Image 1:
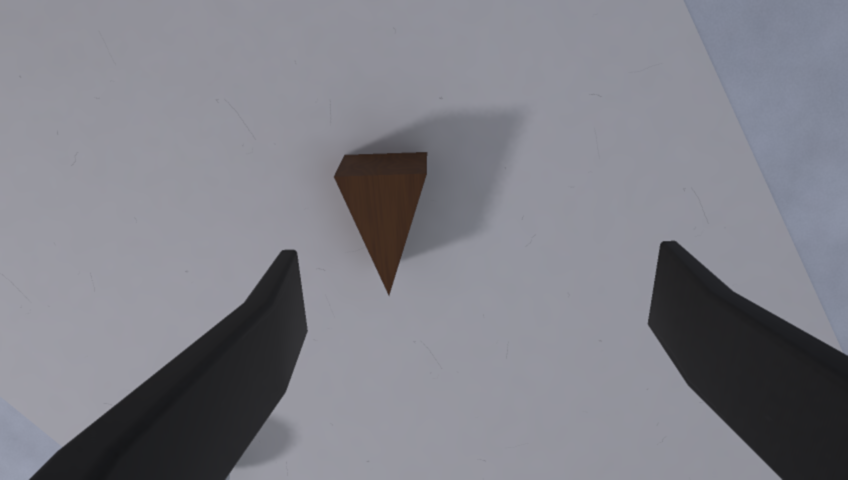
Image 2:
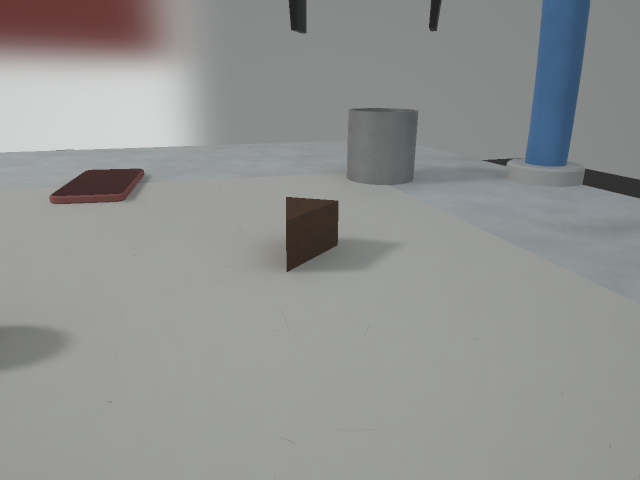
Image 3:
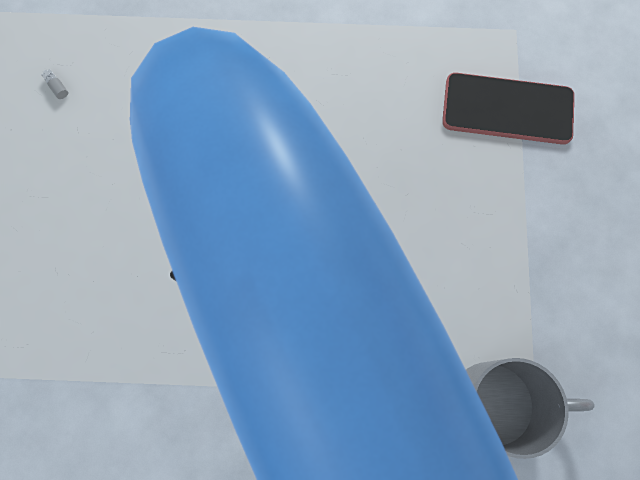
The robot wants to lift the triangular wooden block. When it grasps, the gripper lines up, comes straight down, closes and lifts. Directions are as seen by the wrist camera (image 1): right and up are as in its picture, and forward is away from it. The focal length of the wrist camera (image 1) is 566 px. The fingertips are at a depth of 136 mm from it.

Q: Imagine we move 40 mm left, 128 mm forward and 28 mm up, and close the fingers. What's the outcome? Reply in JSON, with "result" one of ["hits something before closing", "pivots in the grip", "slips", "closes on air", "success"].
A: {"result": "success"}

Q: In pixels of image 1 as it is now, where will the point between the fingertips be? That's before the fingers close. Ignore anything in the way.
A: (364, 205)

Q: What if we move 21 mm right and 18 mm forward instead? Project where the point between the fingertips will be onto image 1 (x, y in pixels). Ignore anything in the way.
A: (549, 283)

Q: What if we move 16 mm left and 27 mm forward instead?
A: (412, 281)

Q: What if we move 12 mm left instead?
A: (425, 289)

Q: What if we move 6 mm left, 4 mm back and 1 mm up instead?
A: (451, 285)

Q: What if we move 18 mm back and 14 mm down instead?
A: (485, 364)

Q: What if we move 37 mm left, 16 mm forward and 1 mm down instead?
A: (334, 289)

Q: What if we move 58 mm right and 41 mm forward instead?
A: (649, 277)
